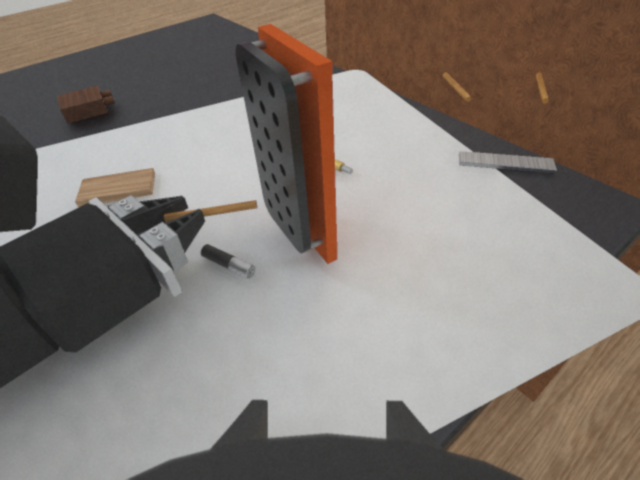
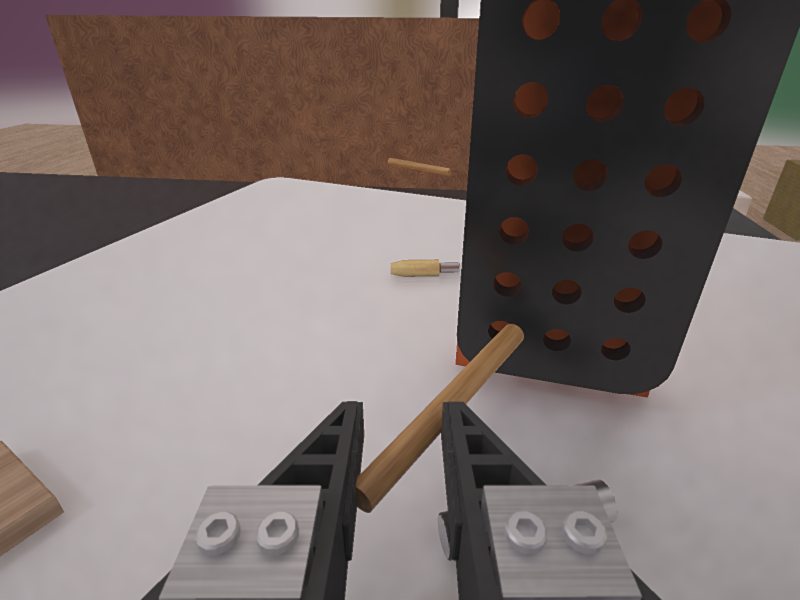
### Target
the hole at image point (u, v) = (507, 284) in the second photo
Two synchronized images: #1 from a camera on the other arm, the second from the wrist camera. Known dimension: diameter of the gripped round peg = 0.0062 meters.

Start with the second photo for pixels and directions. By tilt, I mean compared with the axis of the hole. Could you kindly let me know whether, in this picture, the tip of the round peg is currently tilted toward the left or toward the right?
The tip is tilted toward the right.
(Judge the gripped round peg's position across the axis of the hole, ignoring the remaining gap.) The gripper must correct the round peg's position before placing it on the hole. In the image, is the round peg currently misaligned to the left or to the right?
To the right
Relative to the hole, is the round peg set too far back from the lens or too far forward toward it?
Too far back from the lens, 9.2 mm.
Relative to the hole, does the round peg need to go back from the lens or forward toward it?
Forward toward the lens, 9.2 mm.
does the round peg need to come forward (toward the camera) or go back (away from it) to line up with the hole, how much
forward, 9.2 mm
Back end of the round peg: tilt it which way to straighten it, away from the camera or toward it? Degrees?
Toward the camera, 1.5°
